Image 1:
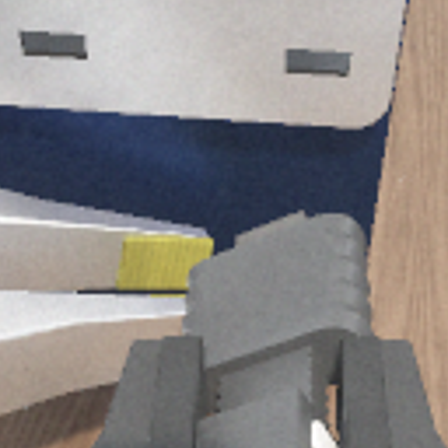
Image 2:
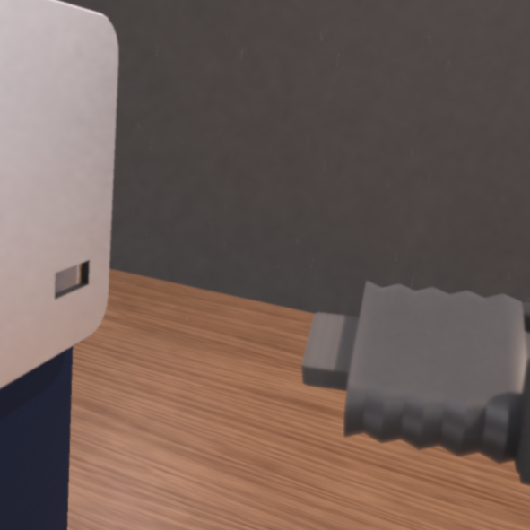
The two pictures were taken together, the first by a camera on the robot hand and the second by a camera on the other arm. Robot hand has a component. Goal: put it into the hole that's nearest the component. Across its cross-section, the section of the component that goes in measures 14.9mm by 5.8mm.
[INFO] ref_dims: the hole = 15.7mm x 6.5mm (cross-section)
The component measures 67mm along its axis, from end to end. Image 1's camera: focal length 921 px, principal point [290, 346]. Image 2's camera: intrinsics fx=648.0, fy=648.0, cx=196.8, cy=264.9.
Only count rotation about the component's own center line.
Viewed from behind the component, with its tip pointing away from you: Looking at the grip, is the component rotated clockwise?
No
